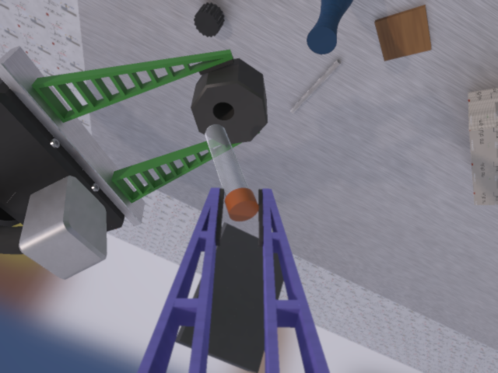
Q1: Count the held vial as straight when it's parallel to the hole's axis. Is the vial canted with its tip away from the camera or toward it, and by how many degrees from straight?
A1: Tip away from the camera, 3°

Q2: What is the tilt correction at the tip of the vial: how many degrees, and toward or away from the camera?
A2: 3° toward the camera

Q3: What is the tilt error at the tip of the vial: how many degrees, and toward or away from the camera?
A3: 3° away from the camera

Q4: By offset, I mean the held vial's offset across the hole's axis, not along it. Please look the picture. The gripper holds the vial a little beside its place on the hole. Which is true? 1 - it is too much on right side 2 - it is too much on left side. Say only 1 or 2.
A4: 2

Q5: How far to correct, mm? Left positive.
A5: -3.0 mm

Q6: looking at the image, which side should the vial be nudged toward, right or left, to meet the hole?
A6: right

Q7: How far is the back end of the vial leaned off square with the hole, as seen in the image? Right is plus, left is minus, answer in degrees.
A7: 17°

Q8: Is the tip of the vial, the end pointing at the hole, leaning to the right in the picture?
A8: No

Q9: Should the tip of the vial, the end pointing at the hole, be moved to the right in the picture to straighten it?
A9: Yes
